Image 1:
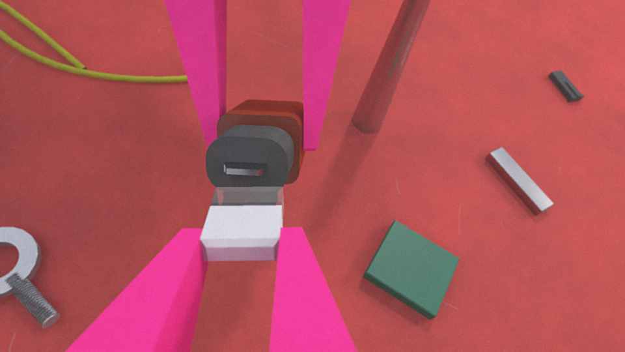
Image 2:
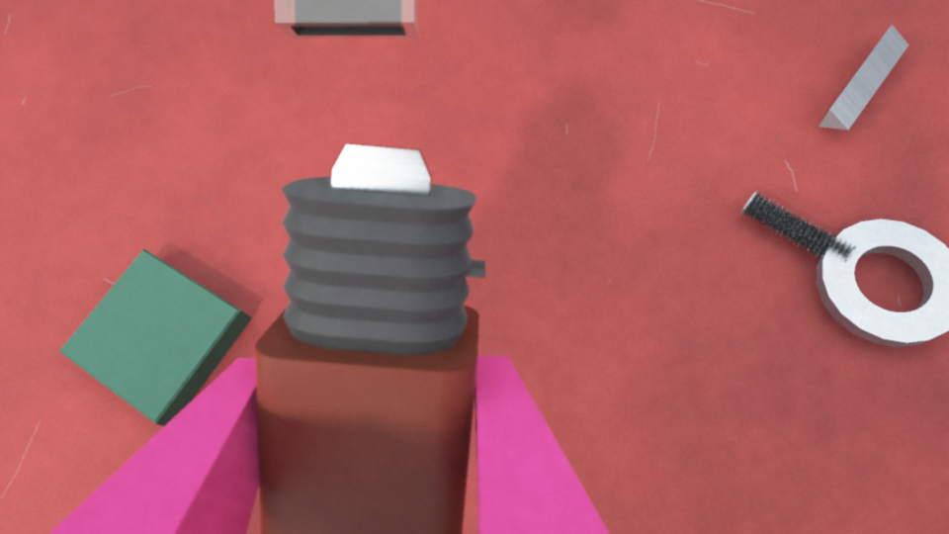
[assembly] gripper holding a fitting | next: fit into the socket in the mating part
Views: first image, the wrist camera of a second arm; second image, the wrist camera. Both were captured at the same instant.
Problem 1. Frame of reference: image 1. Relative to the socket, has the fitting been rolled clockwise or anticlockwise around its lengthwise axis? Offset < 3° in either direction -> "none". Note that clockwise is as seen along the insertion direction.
none
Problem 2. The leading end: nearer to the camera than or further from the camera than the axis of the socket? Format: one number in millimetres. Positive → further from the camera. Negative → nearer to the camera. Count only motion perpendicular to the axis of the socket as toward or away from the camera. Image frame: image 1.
2.5
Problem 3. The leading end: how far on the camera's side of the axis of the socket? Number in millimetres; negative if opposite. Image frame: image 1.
-2.5
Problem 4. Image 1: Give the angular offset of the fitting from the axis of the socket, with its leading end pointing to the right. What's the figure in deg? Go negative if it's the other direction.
-8
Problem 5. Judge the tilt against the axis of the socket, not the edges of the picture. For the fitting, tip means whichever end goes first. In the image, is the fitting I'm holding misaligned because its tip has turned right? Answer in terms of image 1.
No
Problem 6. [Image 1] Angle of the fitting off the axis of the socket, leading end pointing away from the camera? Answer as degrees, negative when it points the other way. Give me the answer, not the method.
-13
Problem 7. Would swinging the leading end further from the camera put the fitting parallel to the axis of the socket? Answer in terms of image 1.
Yes
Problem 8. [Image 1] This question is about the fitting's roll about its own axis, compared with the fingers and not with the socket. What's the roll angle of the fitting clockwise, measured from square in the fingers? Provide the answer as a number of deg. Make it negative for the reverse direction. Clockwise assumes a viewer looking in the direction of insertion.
-2
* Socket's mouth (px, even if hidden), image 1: (250, 197)
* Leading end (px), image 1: (242, 172)
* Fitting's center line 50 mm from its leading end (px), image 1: (266, 138)
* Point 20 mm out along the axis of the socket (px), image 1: (256, 162)
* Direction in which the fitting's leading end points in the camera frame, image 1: [-0.06, 0.31, -0.95]
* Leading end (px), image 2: (383, 147)
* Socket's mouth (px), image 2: (349, 31)
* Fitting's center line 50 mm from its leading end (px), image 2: (373, 438)
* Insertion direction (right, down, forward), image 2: [-0.01, -1.00, -0.06]
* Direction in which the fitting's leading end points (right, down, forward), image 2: [0.08, -0.95, -0.30]
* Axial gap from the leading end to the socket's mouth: 16.5 mm
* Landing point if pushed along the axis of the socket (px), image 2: (381, 34)
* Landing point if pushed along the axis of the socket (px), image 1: (235, 201)
